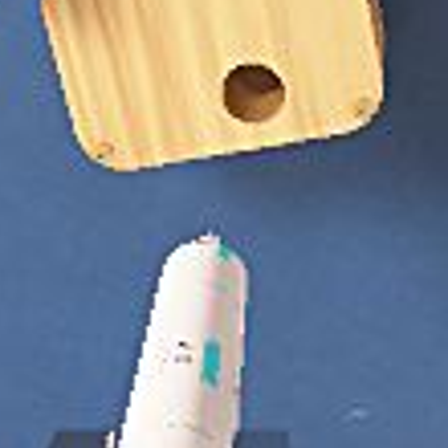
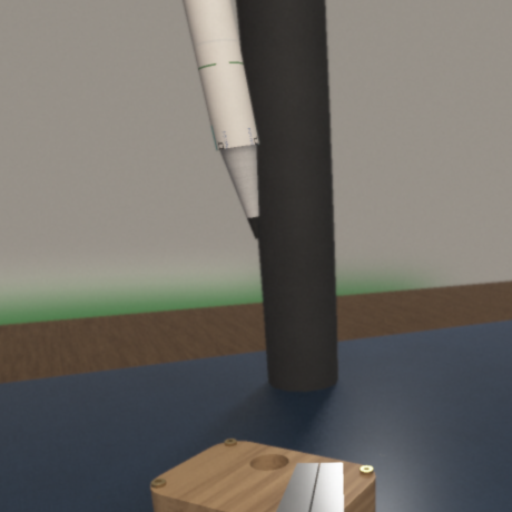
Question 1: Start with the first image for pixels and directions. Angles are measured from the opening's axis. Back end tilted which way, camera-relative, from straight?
Toward the camera.
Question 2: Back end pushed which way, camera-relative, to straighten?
Away from the camera.
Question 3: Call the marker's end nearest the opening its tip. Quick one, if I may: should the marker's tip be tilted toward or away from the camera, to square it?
Toward
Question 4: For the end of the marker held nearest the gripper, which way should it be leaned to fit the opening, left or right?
left
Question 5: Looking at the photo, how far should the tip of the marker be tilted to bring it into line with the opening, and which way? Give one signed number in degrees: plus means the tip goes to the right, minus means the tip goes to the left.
2°
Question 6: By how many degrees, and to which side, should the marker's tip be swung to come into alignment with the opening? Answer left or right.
2 degrees, right
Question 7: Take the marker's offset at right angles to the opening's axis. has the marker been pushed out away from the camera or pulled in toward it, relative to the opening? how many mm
pushed out away from the camera, 1 mm
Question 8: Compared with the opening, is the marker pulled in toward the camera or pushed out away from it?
Pushed out
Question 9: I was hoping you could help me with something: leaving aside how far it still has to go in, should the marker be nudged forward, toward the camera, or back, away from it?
forward
